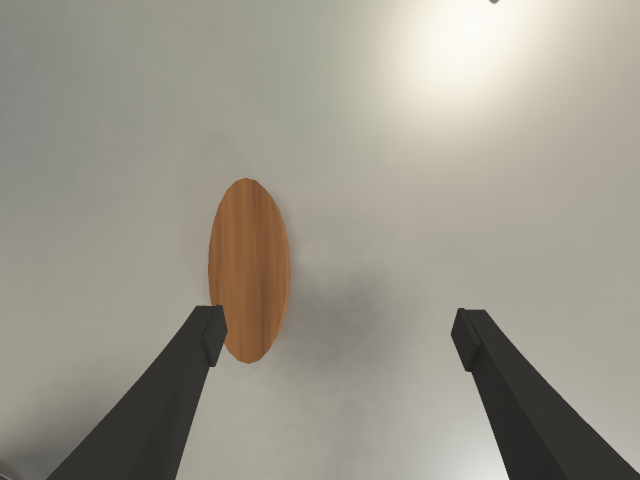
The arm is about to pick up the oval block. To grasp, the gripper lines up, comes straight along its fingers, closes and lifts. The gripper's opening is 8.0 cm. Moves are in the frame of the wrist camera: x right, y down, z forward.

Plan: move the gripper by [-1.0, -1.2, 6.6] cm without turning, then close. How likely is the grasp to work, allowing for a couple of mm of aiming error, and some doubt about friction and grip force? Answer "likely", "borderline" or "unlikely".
unlikely

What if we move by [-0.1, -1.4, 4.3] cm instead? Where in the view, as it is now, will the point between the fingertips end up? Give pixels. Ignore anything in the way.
[331, 268]

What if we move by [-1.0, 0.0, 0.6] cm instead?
[310, 315]
